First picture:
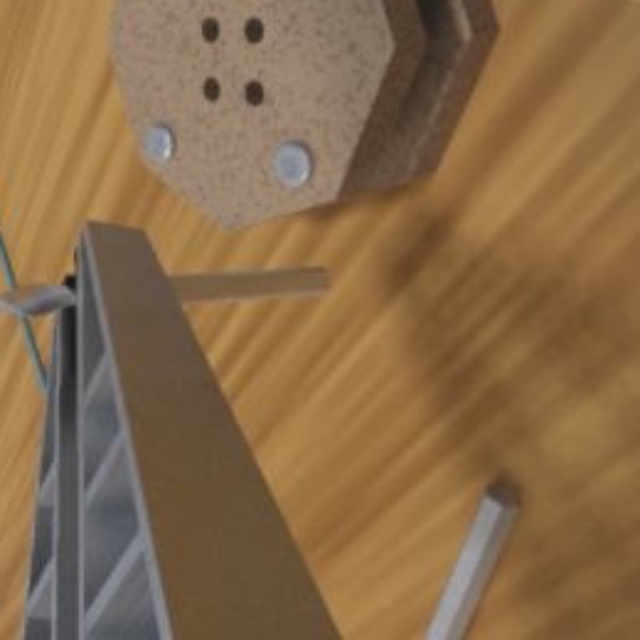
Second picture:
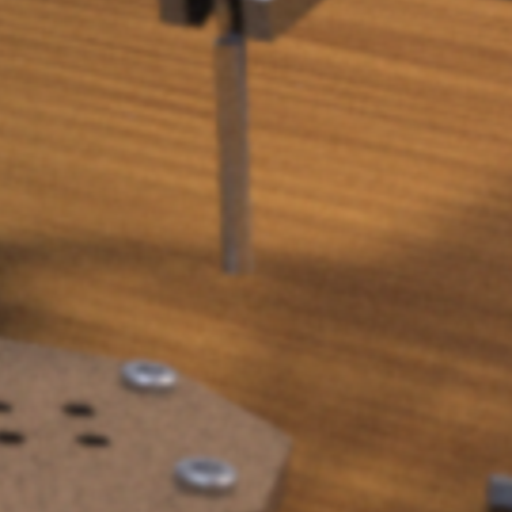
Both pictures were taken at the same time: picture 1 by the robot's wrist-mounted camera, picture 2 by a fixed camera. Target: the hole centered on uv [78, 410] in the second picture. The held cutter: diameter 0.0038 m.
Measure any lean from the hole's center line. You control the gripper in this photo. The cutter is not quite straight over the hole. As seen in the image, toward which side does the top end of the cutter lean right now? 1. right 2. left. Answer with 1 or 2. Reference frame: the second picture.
2

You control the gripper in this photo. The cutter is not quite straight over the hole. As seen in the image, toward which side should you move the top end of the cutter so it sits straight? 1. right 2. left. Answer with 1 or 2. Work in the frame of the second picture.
1

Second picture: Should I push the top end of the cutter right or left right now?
Right

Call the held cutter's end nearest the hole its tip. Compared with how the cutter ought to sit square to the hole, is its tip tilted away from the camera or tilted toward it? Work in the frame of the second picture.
Away from the camera

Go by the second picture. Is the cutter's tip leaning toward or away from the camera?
It's leaning away from the camera.

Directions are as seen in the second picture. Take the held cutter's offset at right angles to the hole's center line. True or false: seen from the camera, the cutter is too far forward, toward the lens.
False

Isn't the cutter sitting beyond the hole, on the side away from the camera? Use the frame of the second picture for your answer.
Yes

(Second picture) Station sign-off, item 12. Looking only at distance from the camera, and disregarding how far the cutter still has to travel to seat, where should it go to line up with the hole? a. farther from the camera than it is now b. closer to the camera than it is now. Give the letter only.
b

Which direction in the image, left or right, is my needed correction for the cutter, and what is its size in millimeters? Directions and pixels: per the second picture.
Left, 16.2 mm
